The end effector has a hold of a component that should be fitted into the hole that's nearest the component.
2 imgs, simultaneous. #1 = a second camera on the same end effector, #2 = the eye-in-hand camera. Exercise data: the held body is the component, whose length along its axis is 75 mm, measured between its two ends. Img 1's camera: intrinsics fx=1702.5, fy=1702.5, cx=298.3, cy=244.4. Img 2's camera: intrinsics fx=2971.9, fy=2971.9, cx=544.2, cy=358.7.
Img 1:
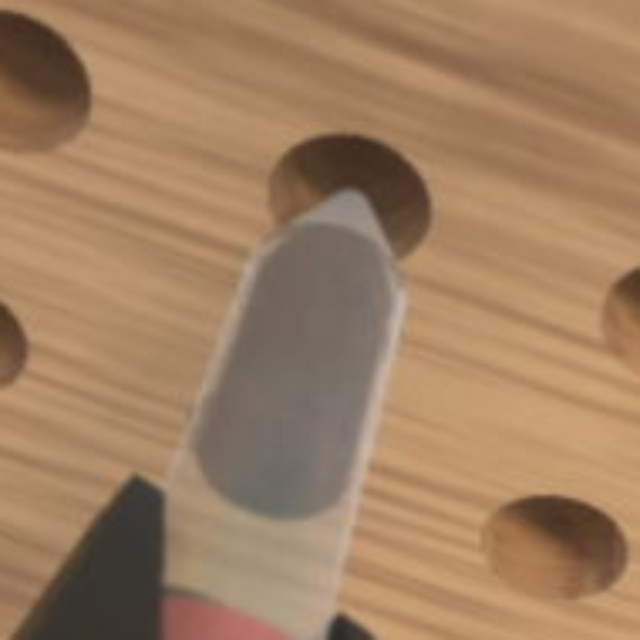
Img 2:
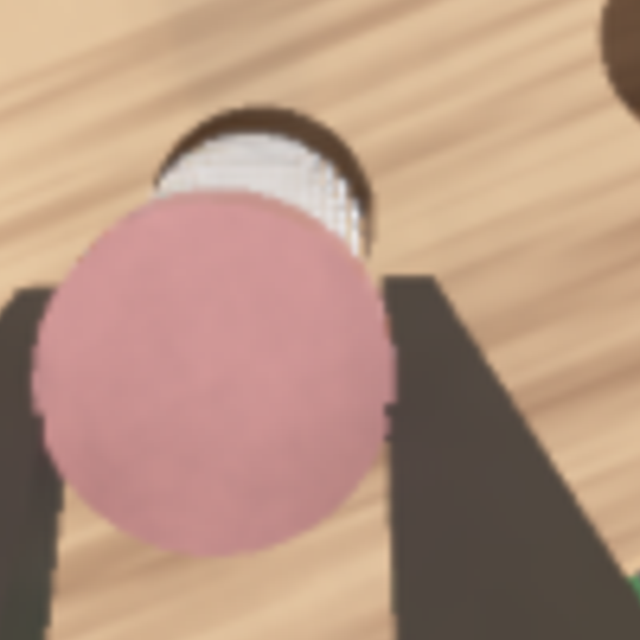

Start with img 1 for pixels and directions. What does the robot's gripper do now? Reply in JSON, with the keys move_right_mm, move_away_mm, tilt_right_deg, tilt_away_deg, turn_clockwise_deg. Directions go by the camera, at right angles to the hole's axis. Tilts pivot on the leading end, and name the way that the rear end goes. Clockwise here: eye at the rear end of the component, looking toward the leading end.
{"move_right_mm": -0.2, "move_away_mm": 0.0, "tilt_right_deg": 0, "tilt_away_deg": 0, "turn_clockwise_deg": 0}
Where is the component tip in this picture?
x=350, y=205
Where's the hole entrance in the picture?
x=348, y=204
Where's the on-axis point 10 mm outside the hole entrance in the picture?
x=332, y=257
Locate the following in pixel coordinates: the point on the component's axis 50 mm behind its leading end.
x=251, y=531
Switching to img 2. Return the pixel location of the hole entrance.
x=262, y=219
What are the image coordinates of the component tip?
x=259, y=220
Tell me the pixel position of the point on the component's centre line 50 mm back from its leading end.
x=232, y=314
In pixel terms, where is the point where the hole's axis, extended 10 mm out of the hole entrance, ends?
x=257, y=234
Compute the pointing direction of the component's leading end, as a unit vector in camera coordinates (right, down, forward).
[-0.06, -0.17, 0.98]
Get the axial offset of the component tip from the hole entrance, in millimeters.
0.2 mm
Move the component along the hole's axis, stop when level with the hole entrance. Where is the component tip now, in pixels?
x=259, y=220
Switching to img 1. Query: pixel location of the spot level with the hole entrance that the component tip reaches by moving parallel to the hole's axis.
x=350, y=204
